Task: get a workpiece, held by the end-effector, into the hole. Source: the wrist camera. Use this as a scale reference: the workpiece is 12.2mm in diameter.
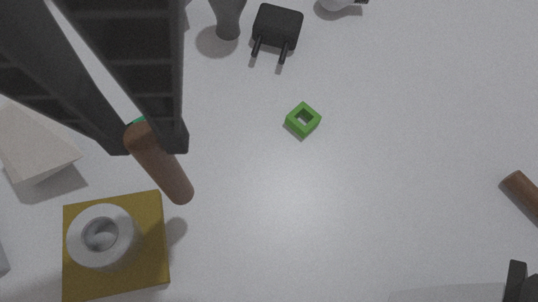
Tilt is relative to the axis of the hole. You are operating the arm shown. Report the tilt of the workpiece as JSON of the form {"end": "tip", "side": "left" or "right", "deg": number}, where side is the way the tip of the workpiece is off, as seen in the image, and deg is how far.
{"end": "tip", "side": "right", "deg": 5.0}

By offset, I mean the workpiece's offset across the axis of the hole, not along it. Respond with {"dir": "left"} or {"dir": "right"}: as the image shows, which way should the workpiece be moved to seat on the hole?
{"dir": "left"}

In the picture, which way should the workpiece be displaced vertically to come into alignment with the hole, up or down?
Down

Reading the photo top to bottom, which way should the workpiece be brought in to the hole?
Toward the bottom
